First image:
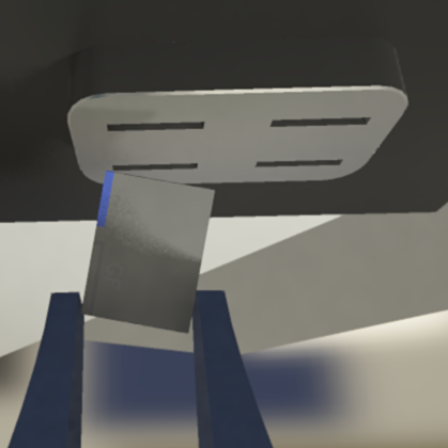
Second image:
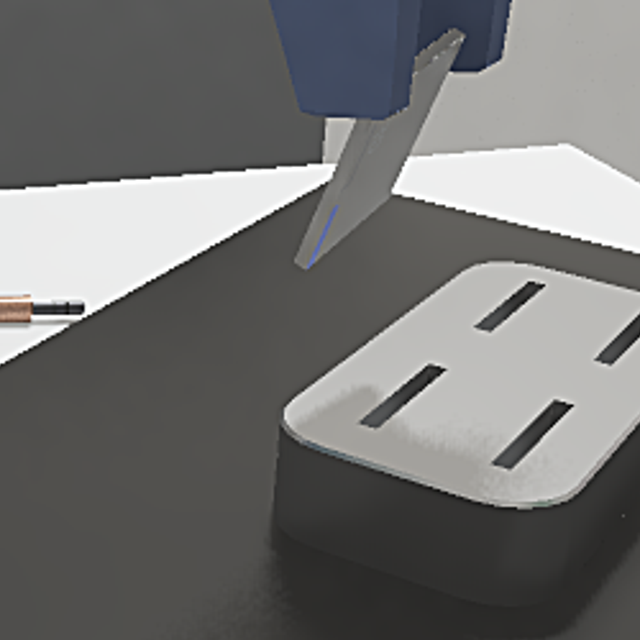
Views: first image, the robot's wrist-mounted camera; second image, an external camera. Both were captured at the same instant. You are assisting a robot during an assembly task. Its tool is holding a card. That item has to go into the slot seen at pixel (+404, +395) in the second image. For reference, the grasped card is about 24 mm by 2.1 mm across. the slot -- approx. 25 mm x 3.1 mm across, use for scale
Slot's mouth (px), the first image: (155, 126)
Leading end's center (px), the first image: (160, 180)
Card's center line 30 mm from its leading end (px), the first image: (136, 314)
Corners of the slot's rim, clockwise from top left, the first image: (106, 124), (204, 121), (203, 128), (107, 131)
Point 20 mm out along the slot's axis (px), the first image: (157, 195)
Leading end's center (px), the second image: (342, 229)
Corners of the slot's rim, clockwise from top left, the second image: (357, 423), (429, 363), (447, 368), (376, 429)
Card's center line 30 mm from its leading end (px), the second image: (413, 73)
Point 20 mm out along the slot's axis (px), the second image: (417, 267)
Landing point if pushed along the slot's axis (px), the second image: (329, 371)
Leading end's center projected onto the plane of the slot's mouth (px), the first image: (157, 95)
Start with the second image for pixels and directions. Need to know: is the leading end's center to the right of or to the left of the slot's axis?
Left
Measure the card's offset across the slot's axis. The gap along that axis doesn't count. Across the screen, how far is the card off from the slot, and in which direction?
11.3 mm to the left
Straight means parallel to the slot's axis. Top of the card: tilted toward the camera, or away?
Toward
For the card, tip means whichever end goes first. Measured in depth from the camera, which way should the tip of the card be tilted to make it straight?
Toward the camera
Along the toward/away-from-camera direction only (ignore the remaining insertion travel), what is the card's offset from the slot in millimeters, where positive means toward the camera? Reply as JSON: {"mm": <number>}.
{"mm": -5.2}
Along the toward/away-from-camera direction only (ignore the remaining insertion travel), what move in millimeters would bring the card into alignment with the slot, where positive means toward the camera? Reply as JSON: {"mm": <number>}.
{"mm": 5.2}
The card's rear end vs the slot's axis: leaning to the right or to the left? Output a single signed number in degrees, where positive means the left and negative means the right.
-15
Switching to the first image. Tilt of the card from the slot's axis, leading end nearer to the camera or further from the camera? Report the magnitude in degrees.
Nearer, 22°
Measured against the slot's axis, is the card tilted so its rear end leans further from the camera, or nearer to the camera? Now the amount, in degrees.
Further, 22°
